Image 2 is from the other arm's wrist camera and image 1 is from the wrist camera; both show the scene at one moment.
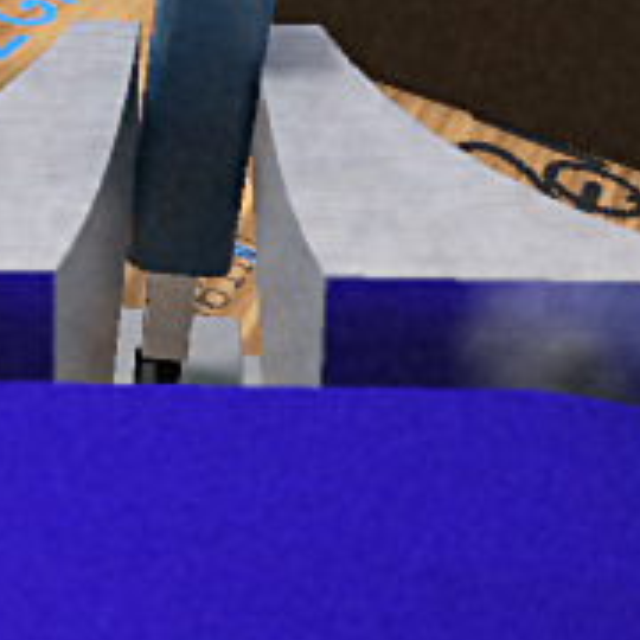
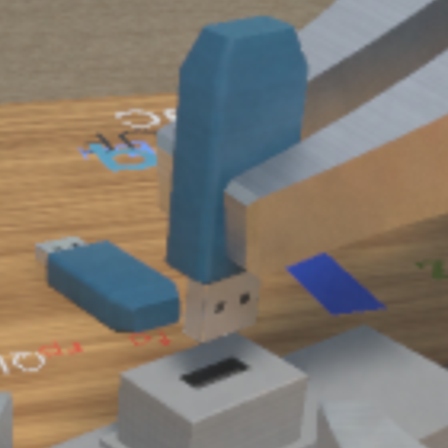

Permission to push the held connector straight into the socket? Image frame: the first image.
Yes. It's lined up and straight, so guide it straight in.
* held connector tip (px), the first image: (165, 321)
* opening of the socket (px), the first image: (156, 387)
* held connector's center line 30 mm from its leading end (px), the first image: (203, 55)
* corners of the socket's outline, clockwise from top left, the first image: (135, 346), (181, 350), (178, 431), (130, 427)
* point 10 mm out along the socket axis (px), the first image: (168, 307)
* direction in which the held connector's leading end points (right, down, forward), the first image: [-0.14, 0.90, 0.41]
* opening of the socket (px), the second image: (215, 372)
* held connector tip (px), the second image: (219, 328)
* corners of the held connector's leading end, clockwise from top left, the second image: (182, 333), (237, 313), (256, 324), (200, 345)
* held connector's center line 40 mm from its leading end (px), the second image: (243, 89)
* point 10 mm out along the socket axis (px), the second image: (220, 318)
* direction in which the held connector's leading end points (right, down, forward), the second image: [-0.09, 0.88, 0.47]
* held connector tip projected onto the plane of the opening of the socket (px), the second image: (215, 373)
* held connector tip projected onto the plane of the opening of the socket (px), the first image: (155, 387)
